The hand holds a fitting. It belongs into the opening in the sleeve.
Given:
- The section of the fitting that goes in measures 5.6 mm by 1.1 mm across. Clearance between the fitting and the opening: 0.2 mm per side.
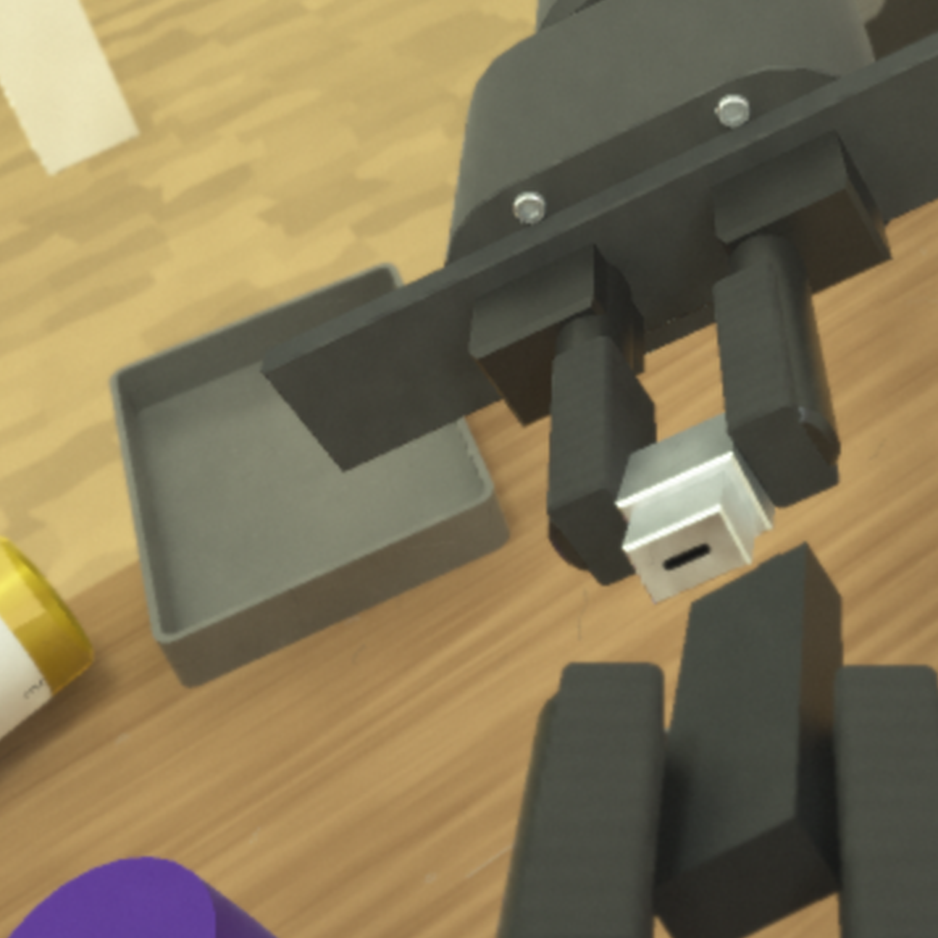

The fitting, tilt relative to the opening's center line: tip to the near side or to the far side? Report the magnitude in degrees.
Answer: 0°

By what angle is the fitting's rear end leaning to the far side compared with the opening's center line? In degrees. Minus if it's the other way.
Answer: 0

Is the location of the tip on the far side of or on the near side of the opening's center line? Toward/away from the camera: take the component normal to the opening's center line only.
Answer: Near side

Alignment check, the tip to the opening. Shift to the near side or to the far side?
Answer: Far side

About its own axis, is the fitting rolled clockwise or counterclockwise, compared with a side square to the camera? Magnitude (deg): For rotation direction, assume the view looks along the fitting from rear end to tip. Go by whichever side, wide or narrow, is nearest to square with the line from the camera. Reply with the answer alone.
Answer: Counterclockwise, 35°

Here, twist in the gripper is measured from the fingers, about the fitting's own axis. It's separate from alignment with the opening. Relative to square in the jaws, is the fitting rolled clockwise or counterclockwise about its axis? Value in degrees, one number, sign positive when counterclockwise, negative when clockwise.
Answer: 32

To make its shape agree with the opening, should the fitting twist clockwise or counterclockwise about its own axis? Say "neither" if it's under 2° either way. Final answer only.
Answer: Clockwise

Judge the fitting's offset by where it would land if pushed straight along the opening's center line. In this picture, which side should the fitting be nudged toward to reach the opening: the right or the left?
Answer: It should be nudged toward the left.

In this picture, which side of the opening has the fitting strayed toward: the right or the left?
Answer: It has strayed toward the right.
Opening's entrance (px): x=686, y=557
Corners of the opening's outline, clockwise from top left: x=660, y=561, x=707, y=541, x=713, y=552, x=666, y=572
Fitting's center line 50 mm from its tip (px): x=743, y=872
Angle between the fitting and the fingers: 6°
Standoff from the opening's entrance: 8 mm
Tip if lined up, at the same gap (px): x=680, y=592
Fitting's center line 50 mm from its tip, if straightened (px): x=742, y=874
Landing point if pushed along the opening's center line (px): x=772, y=526
